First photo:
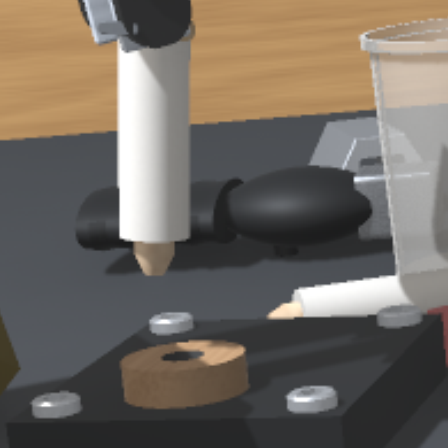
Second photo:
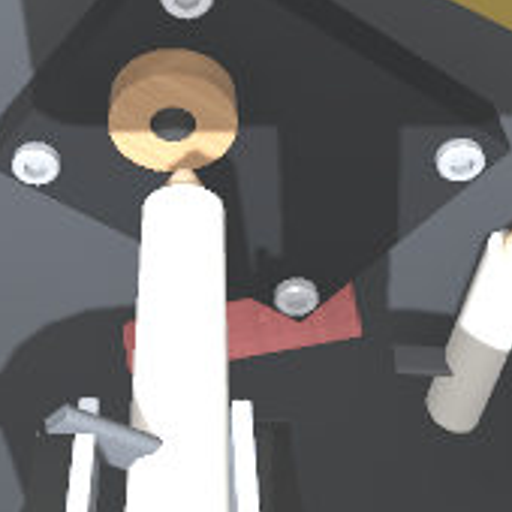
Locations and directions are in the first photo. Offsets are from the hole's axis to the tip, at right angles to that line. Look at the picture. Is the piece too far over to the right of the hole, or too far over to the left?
left
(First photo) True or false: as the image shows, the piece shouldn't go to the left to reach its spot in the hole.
True
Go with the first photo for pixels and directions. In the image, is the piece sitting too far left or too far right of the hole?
Left
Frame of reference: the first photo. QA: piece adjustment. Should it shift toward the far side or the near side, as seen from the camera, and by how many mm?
Near side, 0.9 mm
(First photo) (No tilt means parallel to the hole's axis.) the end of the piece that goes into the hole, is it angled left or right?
left
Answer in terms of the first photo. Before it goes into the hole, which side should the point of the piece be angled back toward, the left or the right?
It should be angled back toward the right.
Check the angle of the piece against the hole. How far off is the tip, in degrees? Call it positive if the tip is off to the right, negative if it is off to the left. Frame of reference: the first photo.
-7°
